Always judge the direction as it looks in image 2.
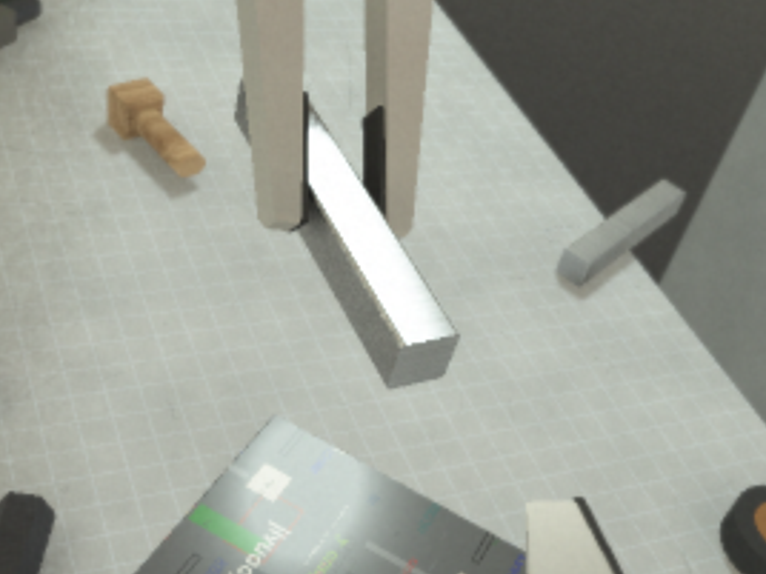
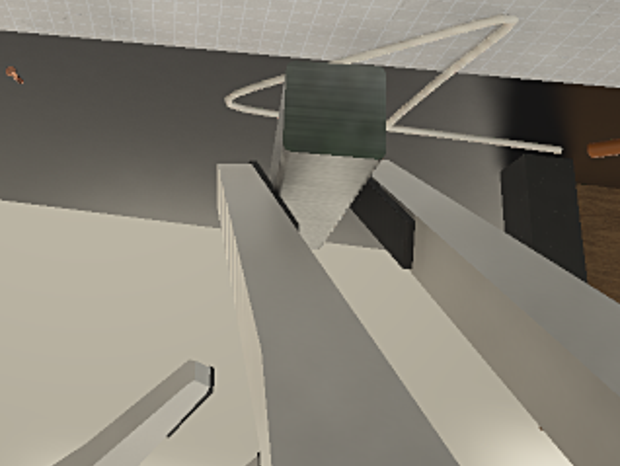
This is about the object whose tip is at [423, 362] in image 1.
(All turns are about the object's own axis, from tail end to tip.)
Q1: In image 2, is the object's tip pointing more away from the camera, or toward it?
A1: away
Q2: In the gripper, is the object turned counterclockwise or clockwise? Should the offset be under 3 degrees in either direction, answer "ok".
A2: clockwise
